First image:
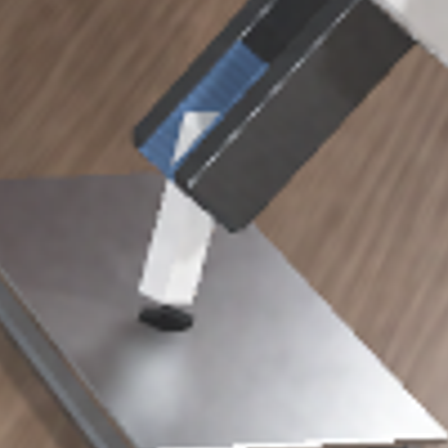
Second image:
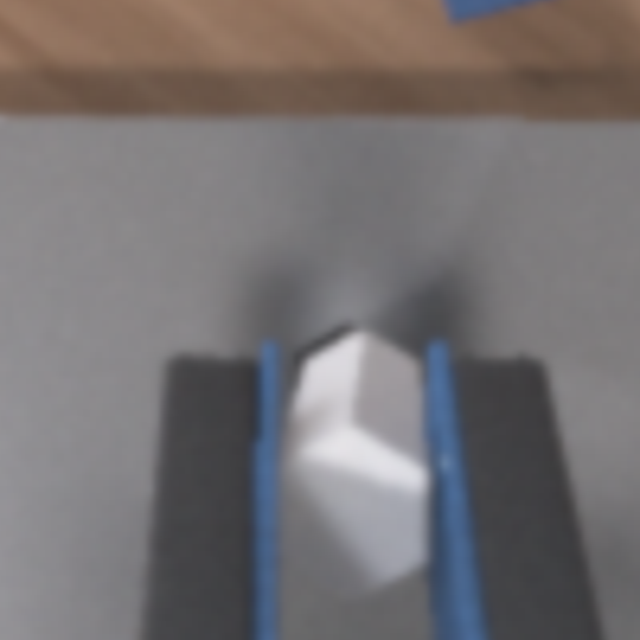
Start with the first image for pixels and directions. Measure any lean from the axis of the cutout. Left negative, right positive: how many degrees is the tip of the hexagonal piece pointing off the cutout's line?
-3°
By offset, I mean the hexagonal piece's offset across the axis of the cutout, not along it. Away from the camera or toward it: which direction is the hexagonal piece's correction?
Toward the camera.
